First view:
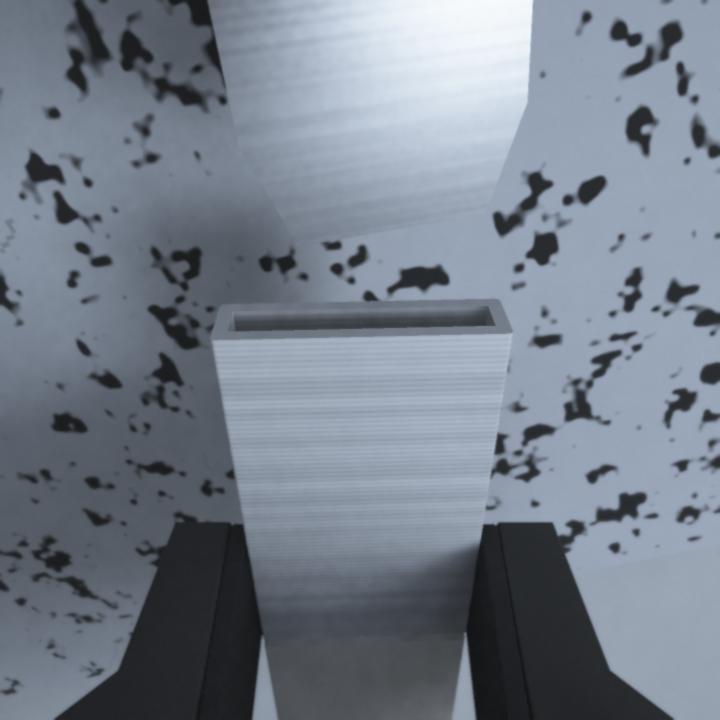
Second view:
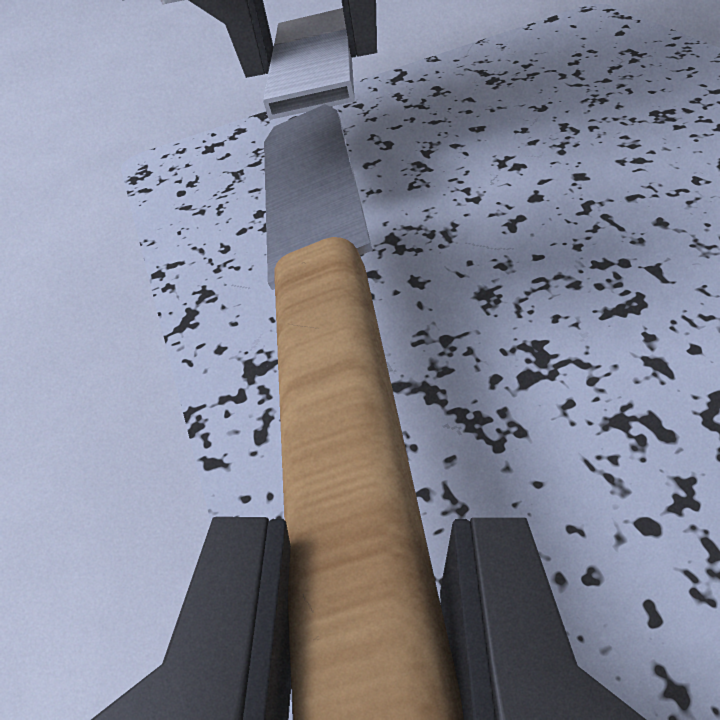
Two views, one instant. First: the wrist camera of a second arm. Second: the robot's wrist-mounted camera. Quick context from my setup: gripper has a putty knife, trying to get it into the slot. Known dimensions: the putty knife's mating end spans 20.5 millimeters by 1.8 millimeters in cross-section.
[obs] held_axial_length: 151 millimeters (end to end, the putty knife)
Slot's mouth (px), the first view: (361, 318)
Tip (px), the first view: (392, 227)
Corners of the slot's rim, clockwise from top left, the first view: (232, 311), (488, 305), (495, 325), (227, 331)
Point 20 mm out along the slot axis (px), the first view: (359, 56)
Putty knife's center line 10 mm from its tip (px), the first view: (381, 91)
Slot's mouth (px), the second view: (309, 100)
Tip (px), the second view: (299, 116)
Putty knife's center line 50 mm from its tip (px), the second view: (312, 213)
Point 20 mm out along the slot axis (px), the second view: (306, 133)
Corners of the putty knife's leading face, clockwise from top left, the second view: (273, 126), (324, 104), (326, 107), (275, 129)
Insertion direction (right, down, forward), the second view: [-0.04, -0.70, 0.71]
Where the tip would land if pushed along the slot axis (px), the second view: (300, 104)
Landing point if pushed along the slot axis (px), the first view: (390, 313)
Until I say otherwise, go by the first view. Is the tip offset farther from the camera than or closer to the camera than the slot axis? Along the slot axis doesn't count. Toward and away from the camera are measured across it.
Farther
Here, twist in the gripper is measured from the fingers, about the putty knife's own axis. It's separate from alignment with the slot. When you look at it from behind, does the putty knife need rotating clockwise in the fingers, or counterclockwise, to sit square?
clockwise
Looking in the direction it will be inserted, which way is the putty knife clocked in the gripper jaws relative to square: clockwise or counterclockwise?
Counterclockwise
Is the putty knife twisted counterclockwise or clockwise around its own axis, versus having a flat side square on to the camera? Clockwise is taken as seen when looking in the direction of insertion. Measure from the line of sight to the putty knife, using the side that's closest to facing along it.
Counterclockwise
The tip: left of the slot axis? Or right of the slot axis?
Right
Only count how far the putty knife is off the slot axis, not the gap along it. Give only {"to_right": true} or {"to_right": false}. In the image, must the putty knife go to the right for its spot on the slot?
{"to_right": false}
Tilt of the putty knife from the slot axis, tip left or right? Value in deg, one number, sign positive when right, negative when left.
5
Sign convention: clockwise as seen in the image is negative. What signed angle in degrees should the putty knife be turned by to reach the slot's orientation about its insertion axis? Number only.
-9
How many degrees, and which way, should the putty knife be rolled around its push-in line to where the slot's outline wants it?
9° clockwise.
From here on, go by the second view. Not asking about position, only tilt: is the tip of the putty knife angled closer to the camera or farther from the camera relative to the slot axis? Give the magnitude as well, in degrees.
Farther, 2°
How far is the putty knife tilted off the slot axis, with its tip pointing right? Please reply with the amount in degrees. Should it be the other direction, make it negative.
-5
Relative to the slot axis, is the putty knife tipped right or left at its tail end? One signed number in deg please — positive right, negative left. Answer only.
5
